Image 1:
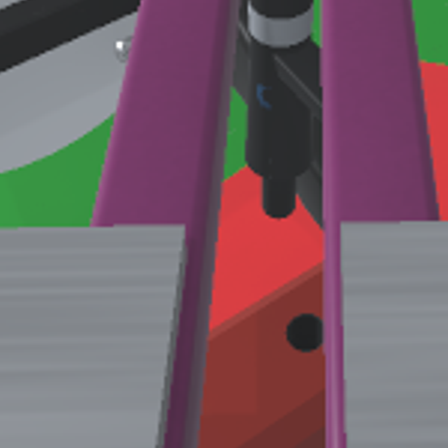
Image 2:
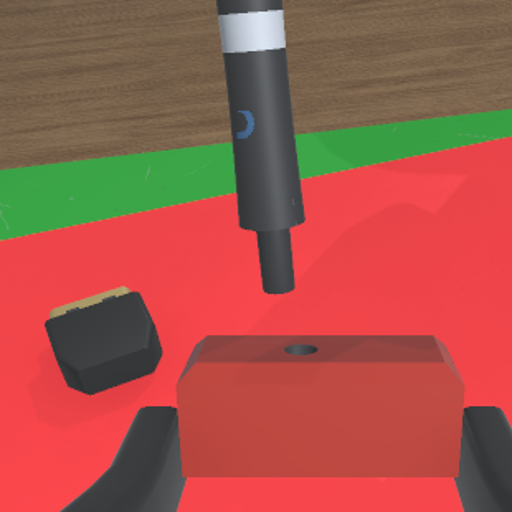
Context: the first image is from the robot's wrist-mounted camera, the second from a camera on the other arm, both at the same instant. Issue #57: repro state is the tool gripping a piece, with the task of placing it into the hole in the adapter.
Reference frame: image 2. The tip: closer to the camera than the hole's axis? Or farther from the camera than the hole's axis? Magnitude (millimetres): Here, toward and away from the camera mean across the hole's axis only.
closer, 9.4 mm
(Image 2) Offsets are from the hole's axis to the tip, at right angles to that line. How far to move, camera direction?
9.4 mm away from the camera.
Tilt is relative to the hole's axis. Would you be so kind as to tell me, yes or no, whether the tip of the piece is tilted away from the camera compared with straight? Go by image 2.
Yes
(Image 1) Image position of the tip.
(278, 205)
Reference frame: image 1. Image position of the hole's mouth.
(306, 332)
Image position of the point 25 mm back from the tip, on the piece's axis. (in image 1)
(280, 41)
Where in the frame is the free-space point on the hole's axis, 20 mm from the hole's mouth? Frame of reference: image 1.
(305, 226)
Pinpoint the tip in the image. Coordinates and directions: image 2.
(279, 289)
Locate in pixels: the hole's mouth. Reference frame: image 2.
(301, 349)
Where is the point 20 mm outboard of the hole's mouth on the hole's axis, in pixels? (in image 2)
(299, 204)
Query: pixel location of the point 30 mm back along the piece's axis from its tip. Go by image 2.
(251, 22)
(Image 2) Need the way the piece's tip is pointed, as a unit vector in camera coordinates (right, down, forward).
[0.08, 0.89, 0.44]
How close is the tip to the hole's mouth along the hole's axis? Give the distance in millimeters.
11.0 mm
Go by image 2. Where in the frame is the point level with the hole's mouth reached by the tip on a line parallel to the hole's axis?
(280, 372)
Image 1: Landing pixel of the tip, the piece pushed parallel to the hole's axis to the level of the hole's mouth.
(280, 262)
